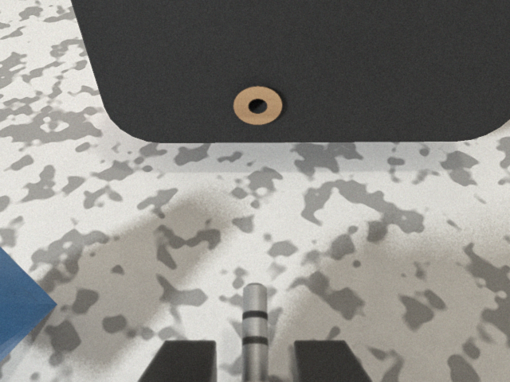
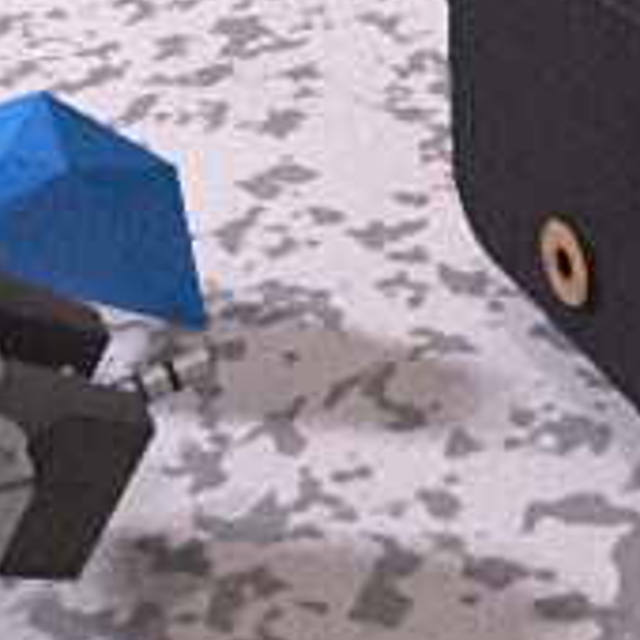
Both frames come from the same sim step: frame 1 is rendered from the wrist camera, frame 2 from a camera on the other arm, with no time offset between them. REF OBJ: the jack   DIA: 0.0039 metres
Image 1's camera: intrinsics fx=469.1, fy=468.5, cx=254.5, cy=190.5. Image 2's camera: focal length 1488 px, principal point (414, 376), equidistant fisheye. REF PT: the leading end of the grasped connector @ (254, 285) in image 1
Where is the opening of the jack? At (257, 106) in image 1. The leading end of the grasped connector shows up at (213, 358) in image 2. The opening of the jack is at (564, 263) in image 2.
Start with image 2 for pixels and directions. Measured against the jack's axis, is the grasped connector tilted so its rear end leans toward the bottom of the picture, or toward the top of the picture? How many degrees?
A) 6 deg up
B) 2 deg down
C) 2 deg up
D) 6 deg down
D
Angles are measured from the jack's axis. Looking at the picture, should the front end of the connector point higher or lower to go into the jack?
lower
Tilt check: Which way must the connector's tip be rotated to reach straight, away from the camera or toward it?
The tip must be rotated 5° away from the camera.
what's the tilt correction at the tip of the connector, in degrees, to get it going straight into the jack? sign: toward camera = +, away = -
-5°
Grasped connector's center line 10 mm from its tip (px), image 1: (255, 356)
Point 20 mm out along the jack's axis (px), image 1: (259, 179)
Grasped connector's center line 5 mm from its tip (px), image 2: (169, 377)
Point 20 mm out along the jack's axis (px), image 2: (400, 310)
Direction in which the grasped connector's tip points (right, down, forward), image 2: [0.90, -0.38, 0.23]
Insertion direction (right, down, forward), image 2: [0.91, -0.28, 0.32]
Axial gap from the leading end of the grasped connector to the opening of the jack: 40.8 mm
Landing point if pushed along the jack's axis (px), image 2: (560, 258)
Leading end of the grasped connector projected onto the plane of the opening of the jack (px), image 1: (253, 105)
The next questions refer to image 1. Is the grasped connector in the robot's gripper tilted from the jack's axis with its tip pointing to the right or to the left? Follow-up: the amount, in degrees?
Right, 1 deg
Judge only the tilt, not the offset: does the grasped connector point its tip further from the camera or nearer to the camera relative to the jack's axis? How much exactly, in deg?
Nearer, 8 deg
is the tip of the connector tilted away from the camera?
no
